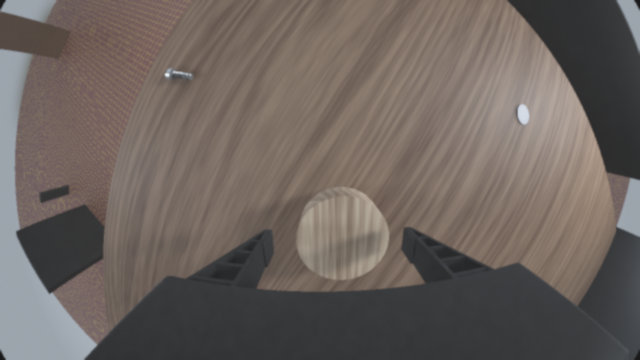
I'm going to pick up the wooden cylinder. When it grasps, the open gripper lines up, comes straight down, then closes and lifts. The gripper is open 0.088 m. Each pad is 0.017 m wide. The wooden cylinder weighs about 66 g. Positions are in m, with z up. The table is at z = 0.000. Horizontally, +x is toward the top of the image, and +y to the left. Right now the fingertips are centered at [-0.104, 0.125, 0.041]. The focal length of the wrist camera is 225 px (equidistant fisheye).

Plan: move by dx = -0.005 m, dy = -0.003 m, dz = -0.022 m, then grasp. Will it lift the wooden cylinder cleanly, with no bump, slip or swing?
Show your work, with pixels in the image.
Open fingertips: [283, 235] and [395, 232]
Their height above the table: 0.020 m
Way in: clear.
The fingers overlap it by 0.011 m from their tips.
Width at the pads: 0.066 m
Once gripped, the pads press on it head-on.
Weight: about 66 g
Center of mass: [341, 233], 0.001 m horizontally from the middle of where it's gripped
The pads can hold that.
Answer: Yes

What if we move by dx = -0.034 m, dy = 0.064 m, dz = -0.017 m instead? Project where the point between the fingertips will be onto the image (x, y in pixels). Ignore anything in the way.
[256, 267]

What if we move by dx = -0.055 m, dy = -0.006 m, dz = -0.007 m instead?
[343, 297]

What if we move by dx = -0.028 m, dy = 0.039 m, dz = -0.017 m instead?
[286, 263]

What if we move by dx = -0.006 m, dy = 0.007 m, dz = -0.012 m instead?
[327, 242]

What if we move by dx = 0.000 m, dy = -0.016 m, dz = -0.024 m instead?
[357, 227]

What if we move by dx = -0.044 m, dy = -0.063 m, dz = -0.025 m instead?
[406, 270]

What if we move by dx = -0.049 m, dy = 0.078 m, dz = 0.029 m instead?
[224, 315]
